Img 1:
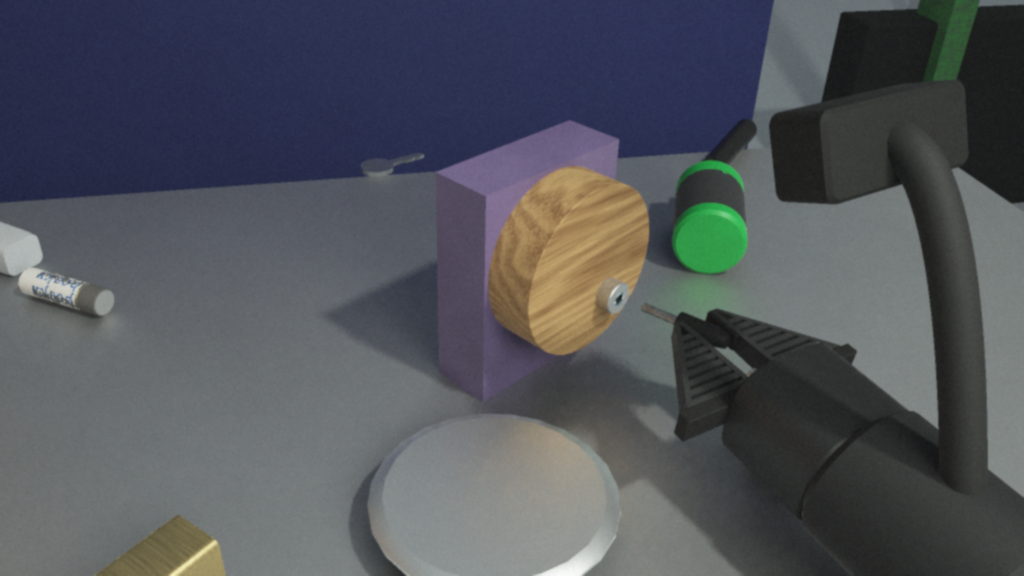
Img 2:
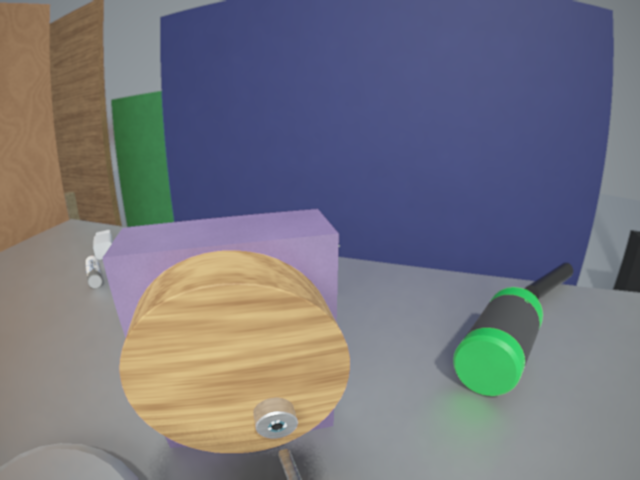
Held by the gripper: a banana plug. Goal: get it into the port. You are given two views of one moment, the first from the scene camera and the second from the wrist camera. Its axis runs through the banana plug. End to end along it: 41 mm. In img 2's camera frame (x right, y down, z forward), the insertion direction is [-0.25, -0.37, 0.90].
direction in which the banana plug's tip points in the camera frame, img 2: [-0.35, -0.35, 0.87]
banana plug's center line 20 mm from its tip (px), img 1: (682, 323)
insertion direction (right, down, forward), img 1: [-0.71, -0.39, 0.58]
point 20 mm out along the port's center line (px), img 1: (655, 317)
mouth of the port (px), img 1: (619, 298)
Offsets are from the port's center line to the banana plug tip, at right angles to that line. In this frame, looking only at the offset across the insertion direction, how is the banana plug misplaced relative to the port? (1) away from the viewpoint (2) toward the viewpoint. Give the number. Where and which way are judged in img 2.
2
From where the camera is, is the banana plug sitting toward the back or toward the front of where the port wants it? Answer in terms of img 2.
front
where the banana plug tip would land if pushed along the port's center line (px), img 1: (619, 294)
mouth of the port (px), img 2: (277, 426)
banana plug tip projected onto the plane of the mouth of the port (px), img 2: (276, 422)
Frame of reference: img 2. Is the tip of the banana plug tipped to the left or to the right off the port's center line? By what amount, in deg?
6 degrees left
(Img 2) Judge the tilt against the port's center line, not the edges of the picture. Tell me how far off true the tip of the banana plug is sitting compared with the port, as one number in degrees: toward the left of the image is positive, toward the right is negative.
6°
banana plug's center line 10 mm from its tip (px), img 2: (292, 475)
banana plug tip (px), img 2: (283, 451)
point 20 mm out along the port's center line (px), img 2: (287, 472)
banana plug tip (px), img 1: (642, 306)
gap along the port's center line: 13 mm
